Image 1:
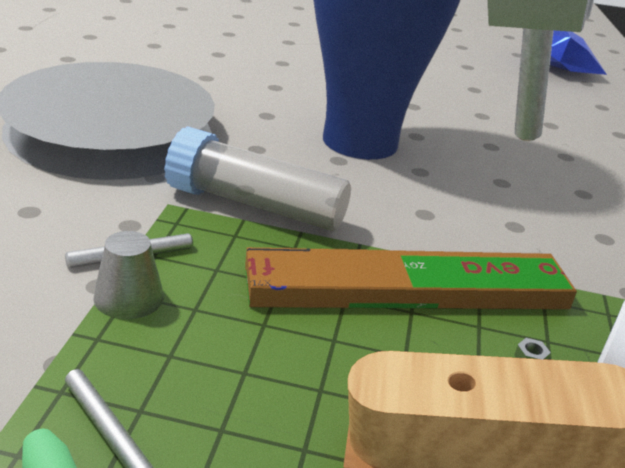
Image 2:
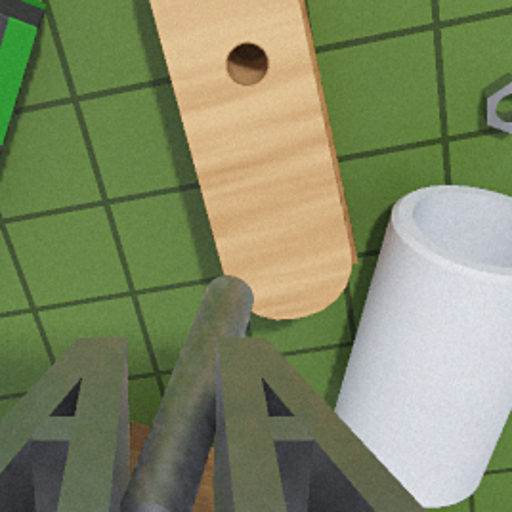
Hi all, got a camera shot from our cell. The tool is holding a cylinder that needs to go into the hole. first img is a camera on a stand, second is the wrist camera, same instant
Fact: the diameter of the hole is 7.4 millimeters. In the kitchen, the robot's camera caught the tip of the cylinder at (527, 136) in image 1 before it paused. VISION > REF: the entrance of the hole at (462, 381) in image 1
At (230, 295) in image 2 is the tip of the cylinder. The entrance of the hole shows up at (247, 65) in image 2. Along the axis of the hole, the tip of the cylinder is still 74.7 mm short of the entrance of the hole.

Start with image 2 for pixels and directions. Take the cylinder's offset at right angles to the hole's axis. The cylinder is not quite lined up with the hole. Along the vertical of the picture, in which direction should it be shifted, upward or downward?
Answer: Upward
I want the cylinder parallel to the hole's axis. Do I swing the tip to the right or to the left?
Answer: left
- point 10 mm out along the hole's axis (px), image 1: (464, 353)
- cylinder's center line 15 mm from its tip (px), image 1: (534, 72)
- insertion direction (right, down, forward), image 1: [0.05, 0.85, 0.53]
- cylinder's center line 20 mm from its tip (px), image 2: (201, 376)
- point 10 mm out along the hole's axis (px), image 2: (245, 78)
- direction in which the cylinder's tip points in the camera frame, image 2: [0.19, -0.48, 0.85]
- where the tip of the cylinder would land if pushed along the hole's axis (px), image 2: (247, 121)
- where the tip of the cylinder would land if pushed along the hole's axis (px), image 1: (499, 389)
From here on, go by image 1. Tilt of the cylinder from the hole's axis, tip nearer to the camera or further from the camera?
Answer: further
